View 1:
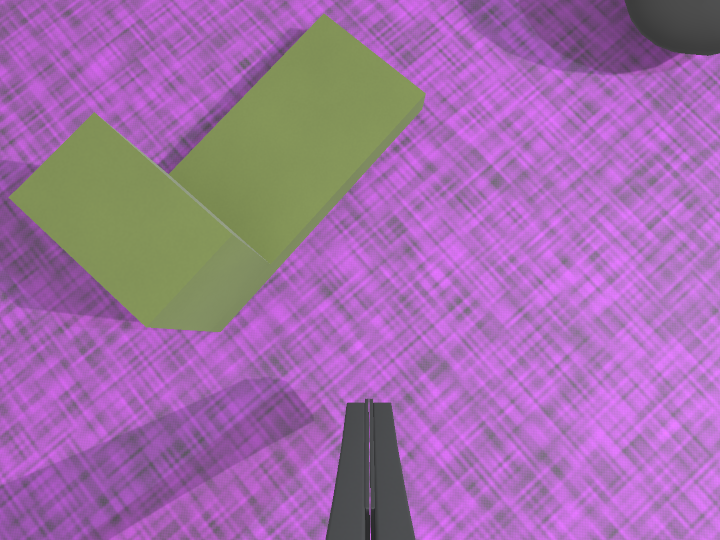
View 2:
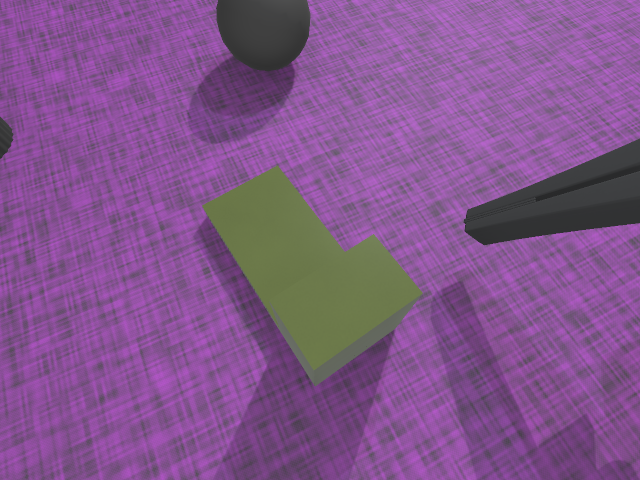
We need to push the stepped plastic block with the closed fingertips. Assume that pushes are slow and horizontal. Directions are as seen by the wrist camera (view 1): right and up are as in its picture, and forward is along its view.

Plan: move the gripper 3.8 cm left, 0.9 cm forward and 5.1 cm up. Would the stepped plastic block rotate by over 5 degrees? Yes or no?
No

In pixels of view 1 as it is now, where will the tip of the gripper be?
[244, 242]

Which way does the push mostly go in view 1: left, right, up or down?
up

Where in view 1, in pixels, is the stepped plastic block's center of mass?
[221, 200]

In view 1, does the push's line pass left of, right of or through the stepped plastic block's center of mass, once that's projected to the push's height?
Through it
